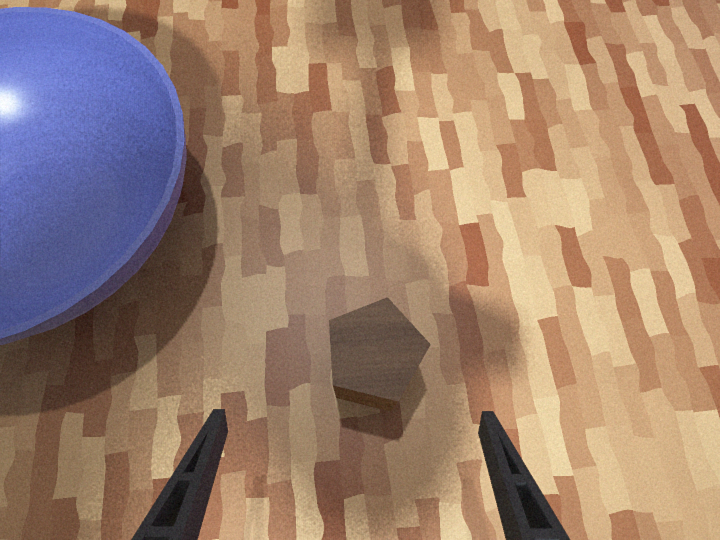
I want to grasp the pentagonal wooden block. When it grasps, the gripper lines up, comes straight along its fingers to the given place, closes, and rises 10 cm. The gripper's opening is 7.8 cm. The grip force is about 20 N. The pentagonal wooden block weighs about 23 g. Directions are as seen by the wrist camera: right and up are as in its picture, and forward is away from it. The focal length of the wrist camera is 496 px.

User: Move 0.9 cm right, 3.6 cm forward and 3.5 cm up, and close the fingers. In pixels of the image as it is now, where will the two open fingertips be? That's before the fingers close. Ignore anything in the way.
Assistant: (275, 299) and (481, 301)

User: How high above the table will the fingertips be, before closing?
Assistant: 3.8 cm

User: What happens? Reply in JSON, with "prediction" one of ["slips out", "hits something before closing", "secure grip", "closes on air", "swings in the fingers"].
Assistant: {"prediction": "slips out"}

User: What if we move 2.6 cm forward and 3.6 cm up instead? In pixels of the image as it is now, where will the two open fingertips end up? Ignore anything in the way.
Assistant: (246, 299) and (462, 301)

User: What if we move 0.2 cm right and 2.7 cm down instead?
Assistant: (233, 508) and (486, 509)

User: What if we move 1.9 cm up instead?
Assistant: (226, 358) and (479, 360)

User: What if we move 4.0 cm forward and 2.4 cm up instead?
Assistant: (254, 327) and (454, 329)
